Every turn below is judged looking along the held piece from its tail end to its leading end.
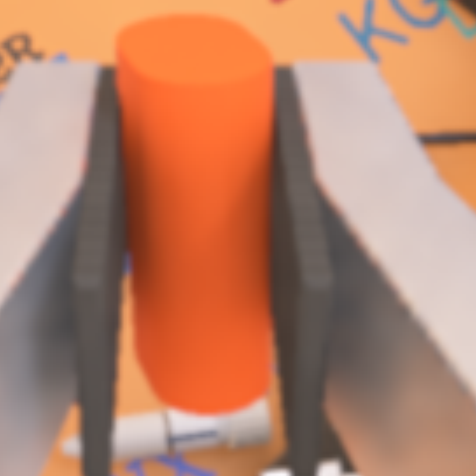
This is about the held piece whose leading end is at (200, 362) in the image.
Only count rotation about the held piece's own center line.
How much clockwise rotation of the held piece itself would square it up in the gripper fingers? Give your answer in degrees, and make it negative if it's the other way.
18
